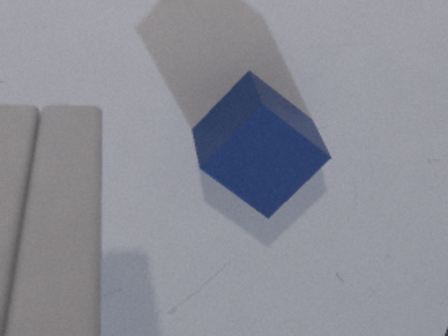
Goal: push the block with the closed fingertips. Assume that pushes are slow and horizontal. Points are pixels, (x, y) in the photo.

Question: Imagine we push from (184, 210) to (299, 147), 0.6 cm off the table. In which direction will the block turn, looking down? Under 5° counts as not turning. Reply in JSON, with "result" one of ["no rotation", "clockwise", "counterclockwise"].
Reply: {"result": "counterclockwise"}
